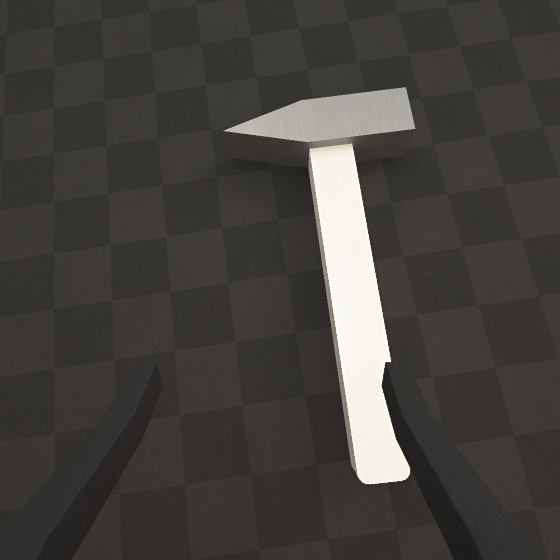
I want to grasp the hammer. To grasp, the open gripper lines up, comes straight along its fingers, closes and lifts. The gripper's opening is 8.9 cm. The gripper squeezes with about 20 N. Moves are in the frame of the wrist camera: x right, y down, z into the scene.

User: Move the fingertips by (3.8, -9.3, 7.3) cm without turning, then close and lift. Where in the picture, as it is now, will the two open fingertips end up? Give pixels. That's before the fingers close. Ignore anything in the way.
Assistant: (262, 189) and (413, 186)

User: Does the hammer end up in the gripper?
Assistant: No.

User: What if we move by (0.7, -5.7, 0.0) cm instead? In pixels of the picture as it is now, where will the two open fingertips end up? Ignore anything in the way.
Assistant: (177, 232) and (401, 228)

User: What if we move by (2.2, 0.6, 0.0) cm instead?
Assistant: (215, 391) and (440, 391)

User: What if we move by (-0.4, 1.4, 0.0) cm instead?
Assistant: (149, 410) and (372, 410)

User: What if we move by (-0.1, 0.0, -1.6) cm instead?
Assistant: (142, 386) and (392, 385)

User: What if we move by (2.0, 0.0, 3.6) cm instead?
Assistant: (223, 356) and (404, 355)

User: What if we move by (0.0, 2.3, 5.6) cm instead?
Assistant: (192, 390) and (354, 390)

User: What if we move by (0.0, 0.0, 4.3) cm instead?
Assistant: (186, 354) and (359, 353)

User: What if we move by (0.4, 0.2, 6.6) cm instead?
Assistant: (202, 349) and (357, 348)
